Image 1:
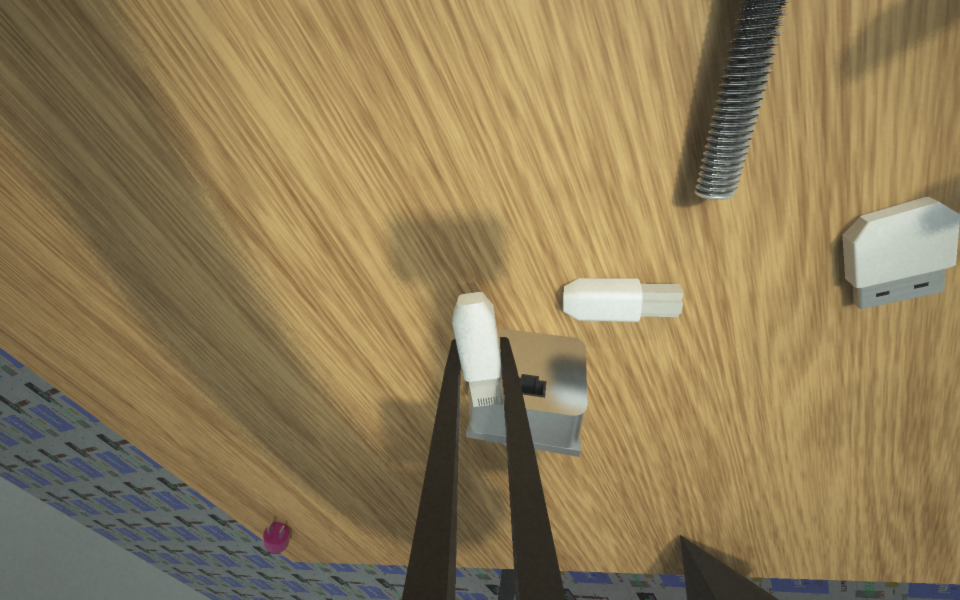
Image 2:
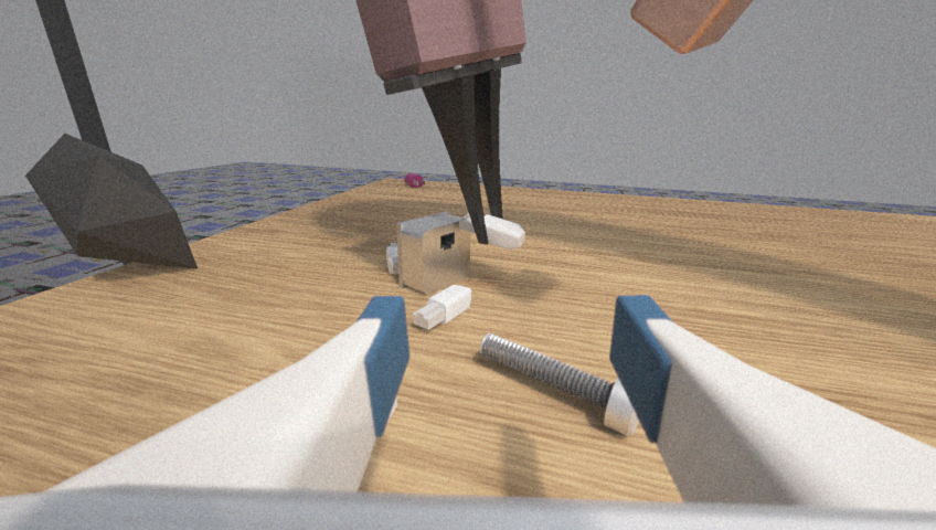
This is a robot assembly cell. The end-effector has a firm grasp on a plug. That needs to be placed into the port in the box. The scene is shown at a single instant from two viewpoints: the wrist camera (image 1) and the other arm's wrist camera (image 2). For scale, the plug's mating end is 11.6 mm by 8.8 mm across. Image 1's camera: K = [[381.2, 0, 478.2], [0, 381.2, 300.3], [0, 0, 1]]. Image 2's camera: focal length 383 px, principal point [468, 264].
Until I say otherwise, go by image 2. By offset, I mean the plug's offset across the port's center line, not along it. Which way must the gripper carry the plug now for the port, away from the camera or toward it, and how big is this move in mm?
Toward the camera, 10 mm.
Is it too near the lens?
No
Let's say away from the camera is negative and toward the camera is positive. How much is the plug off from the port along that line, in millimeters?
-10 mm
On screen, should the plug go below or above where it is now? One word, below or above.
below
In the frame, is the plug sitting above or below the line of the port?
Above
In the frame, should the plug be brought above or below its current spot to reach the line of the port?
Below
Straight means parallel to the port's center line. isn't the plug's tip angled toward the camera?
yes
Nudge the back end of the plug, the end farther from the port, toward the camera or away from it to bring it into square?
Toward the camera
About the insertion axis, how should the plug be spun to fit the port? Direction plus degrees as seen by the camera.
CW 12°
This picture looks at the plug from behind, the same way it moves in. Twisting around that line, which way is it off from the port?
Counterclockwise.
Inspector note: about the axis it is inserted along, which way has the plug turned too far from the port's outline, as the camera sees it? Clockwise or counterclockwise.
counterclockwise
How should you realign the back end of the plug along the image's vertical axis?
Tilt it up
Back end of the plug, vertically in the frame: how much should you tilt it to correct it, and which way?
3°, up
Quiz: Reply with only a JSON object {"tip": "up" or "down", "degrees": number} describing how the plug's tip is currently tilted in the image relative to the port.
{"tip": "up", "degrees": 3}
